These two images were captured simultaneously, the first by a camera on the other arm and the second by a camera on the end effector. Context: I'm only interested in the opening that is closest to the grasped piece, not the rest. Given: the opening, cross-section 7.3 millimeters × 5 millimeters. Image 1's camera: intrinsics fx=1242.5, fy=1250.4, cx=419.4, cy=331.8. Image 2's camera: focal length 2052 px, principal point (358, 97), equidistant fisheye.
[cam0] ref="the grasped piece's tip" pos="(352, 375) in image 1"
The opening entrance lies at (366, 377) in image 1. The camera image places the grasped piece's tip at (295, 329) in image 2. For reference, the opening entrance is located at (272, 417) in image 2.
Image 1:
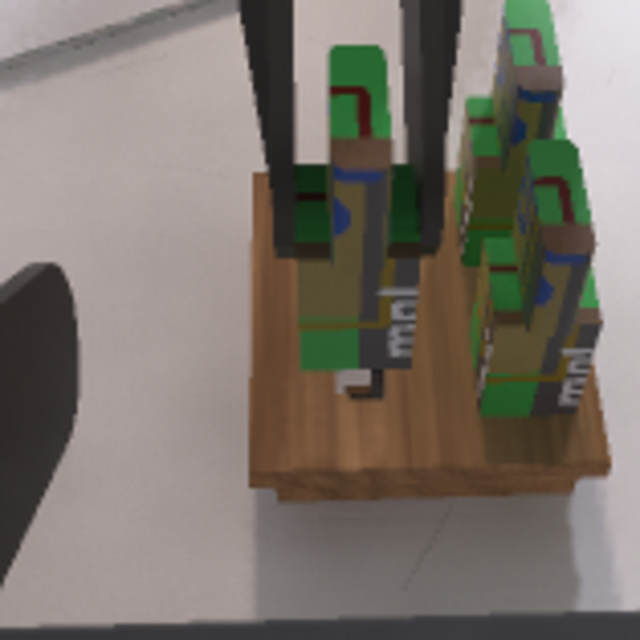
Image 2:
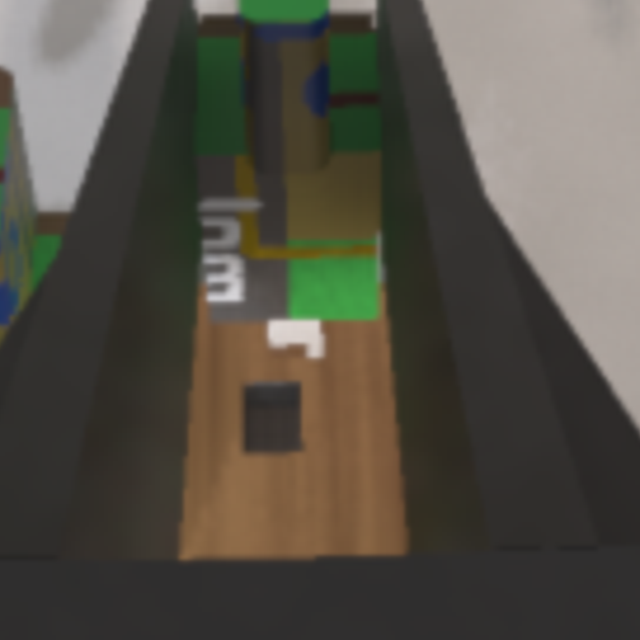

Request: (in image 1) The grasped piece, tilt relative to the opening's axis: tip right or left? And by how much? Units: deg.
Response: 0°

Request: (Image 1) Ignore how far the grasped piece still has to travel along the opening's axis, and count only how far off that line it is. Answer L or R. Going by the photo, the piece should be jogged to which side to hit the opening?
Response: R

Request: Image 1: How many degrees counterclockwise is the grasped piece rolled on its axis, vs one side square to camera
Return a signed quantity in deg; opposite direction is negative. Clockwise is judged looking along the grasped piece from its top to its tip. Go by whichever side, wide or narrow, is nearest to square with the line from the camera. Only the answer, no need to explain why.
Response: 3

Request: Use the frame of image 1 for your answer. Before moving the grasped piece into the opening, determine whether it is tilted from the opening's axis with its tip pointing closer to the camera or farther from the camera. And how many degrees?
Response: 0°

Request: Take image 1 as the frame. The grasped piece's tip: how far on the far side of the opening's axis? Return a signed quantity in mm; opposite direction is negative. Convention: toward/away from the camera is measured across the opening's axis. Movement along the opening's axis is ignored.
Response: -5

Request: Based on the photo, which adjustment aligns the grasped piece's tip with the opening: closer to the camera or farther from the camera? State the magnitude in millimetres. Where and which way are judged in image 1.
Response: 5 mm farther

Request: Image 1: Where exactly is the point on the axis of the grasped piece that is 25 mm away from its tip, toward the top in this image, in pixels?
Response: (355, 257)

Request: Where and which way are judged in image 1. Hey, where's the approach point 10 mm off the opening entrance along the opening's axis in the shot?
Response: (368, 336)

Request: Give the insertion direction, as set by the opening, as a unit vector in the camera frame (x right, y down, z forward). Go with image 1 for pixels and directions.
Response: [-0.06, 0.59, 0.81]

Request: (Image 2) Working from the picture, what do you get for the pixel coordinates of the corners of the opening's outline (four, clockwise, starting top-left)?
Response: (245, 384), (299, 383), (300, 450), (245, 451)

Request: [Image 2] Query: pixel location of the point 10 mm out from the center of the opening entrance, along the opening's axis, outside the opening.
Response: (269, 356)

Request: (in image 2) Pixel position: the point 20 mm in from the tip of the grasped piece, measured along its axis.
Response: (291, 190)

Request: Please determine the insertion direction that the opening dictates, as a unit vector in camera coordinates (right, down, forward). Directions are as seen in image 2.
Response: [-0.01, 0.66, 0.75]

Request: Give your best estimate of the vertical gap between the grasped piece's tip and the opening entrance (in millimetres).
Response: 7

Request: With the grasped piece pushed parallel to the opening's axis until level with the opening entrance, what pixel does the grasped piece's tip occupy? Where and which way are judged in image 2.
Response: (297, 375)

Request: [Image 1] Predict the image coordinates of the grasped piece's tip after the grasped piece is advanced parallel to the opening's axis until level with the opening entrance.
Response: (351, 404)
